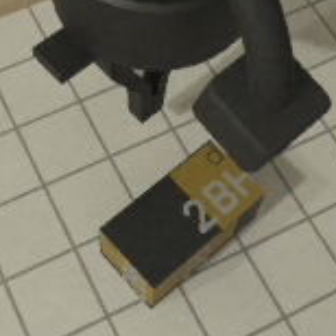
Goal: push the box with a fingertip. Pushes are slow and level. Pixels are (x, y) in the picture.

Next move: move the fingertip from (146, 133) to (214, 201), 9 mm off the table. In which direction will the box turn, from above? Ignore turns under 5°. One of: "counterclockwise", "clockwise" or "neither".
clockwise
